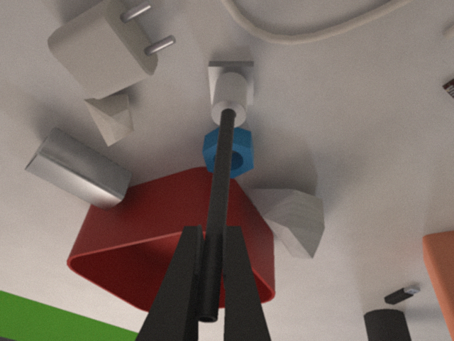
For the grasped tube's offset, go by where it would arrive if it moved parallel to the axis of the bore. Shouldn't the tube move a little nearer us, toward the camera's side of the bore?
No
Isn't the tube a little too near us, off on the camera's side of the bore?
Yes
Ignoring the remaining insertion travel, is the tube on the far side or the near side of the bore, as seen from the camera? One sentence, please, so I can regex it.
It is on the near side.
